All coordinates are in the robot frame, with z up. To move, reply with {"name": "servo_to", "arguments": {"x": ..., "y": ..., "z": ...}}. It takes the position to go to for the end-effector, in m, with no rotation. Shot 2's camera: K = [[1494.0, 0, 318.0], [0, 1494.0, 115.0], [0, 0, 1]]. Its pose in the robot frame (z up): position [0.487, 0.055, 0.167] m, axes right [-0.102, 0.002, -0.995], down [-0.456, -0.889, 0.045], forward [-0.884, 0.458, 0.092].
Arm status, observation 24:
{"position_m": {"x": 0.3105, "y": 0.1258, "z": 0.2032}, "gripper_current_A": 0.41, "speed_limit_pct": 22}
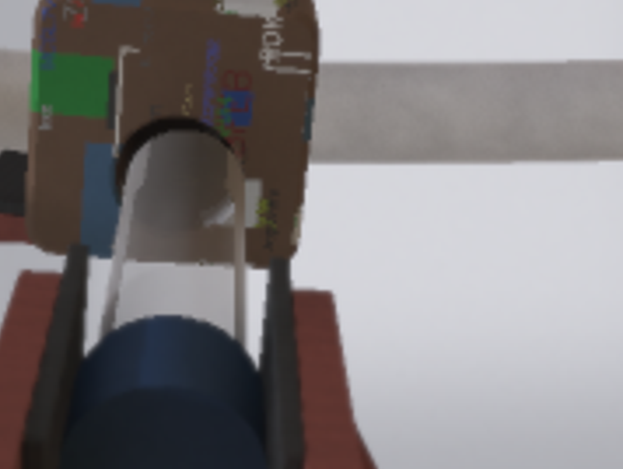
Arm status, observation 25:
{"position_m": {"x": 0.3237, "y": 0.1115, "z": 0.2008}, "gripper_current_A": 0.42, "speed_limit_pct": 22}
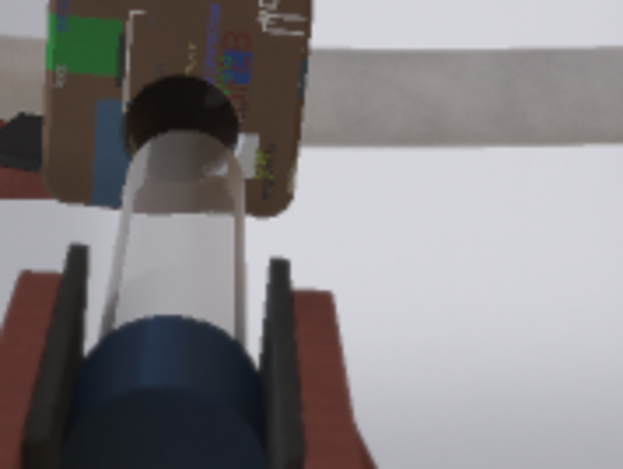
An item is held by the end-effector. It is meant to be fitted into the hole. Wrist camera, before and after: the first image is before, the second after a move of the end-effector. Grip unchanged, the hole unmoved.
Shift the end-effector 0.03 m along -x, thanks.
{"name": "servo_to", "arguments": {"x": 0.2937, "y": 0.1115, "z": 0.2008}}
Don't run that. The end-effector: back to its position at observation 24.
{"name": "servo_to", "arguments": {"x": 0.3105, "y": 0.1258, "z": 0.2032}}
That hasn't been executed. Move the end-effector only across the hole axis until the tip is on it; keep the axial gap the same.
{"name": "servo_to", "arguments": {"x": 0.3229, "y": 0.1105, "z": 0.2023}}
